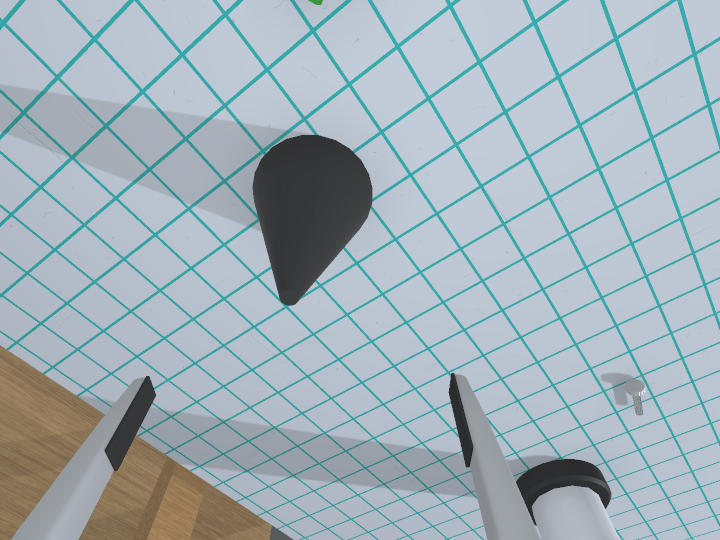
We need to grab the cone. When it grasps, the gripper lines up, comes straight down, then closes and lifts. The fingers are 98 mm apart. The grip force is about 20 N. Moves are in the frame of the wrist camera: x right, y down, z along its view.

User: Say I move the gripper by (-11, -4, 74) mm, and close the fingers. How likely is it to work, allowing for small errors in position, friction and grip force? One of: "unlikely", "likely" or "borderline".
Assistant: unlikely

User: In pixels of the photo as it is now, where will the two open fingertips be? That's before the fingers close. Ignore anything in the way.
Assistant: (200, 339) and (396, 337)

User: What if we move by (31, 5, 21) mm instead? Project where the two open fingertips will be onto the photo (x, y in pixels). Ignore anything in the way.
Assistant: (261, 384) and (519, 382)

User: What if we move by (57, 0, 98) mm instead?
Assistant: (340, 338) and (516, 337)

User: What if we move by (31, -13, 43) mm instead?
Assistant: (272, 328) and (501, 326)

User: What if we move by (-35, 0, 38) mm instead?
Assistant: (114, 361) and (348, 358)
